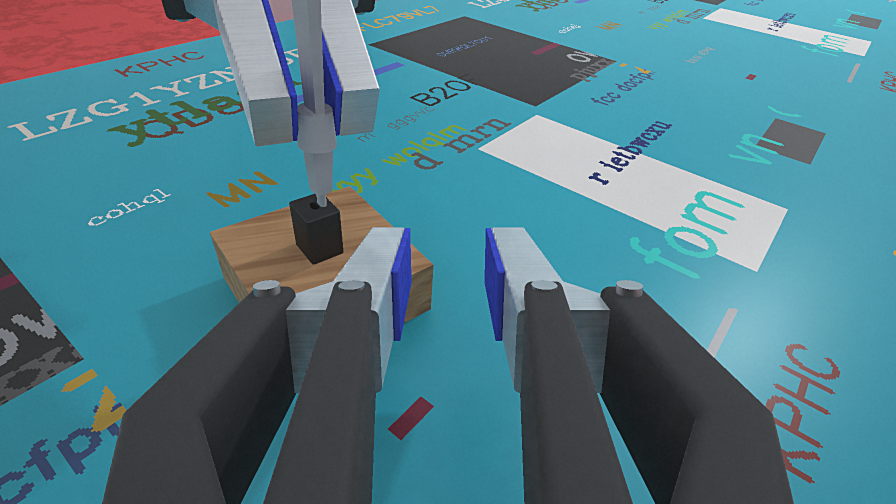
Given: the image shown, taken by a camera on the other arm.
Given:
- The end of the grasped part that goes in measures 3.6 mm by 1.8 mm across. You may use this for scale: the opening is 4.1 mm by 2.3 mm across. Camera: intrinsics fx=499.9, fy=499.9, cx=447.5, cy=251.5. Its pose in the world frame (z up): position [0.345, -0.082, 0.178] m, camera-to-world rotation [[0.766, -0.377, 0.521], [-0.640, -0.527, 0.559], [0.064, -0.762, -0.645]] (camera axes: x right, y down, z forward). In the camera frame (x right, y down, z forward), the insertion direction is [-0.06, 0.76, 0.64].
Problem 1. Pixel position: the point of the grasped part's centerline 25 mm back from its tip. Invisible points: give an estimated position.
(315, 122)

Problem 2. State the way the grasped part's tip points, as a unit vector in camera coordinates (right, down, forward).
[-0.09, 0.77, 0.63]

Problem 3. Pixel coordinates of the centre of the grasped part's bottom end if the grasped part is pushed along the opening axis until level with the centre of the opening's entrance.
(323, 218)

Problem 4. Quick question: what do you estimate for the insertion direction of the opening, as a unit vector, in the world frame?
[0.00, 0.00, -1.00]

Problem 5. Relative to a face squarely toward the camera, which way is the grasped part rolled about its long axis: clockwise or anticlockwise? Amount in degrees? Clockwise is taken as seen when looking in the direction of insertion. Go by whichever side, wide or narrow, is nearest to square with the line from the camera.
Unclear from this view: somewhere between 13° anticlockwise and 48° anticlockwise. A closer look or another angle would help.

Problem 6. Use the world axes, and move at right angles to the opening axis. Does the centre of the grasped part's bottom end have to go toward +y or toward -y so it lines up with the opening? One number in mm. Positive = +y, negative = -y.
+7.3

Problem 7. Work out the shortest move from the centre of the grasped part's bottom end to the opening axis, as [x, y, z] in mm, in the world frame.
[0.8, 7.3, 0.0]

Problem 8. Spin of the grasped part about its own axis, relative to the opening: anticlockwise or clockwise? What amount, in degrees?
Hard to tell from this view: somewhere between 9° clockwise and 26° anticlockwise. A closer look or another angle would help.

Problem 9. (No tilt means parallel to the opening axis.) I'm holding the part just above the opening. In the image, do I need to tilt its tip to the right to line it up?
Yes

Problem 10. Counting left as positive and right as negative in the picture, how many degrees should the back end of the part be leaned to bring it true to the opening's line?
2°

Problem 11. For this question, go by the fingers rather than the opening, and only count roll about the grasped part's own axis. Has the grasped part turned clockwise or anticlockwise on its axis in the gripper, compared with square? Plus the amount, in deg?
Hard to tell from this view: probably between 1° anticlockwise and 36° anticlockwise. I'd look again from closer, or from another side.

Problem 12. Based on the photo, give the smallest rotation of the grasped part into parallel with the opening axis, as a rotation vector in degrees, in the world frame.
[0, -2, 0]

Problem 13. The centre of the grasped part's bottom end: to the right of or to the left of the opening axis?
right

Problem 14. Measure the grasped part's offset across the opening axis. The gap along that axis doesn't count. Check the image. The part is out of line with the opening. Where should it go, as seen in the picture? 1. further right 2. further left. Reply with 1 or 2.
2

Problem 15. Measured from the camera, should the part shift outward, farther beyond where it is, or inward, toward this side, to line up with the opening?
Outward

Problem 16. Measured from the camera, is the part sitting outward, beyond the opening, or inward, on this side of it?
Inward
